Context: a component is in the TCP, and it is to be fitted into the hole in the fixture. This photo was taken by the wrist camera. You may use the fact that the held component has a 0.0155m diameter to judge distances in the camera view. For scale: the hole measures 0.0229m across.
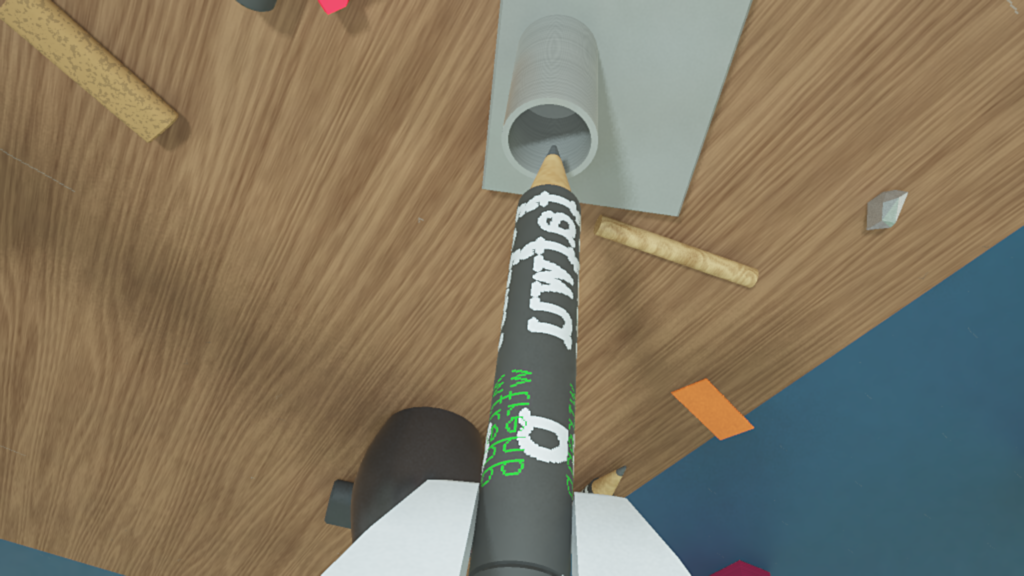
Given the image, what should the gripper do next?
It's lined up and straight, so guide it straight in.
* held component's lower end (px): [554, 147]
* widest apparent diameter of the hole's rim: 83 px
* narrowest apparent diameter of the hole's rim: 72 px
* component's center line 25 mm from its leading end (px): [549, 202]
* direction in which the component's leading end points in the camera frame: [0.09, -0.69, 0.72]
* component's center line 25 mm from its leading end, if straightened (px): [549, 202]
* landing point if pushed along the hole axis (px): [554, 142]
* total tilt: 0 degrees
